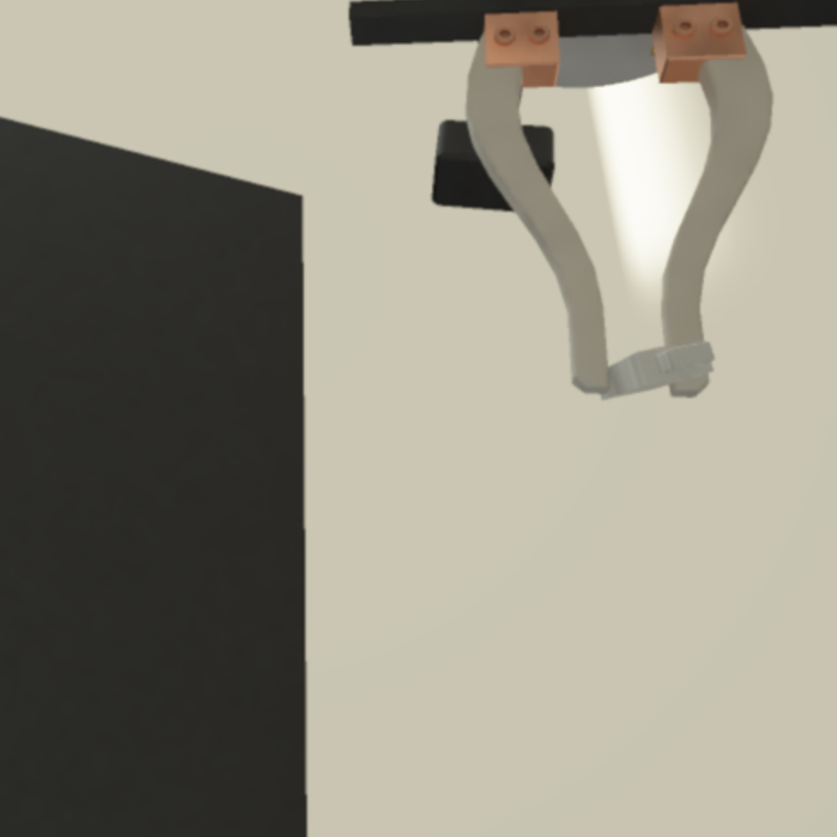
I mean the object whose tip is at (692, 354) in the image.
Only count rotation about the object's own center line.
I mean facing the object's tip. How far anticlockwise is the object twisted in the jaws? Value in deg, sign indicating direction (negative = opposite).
14.9

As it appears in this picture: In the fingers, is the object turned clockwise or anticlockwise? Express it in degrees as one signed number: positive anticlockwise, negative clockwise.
14.9

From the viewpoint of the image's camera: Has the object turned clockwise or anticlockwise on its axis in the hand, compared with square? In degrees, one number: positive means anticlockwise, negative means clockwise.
14.9
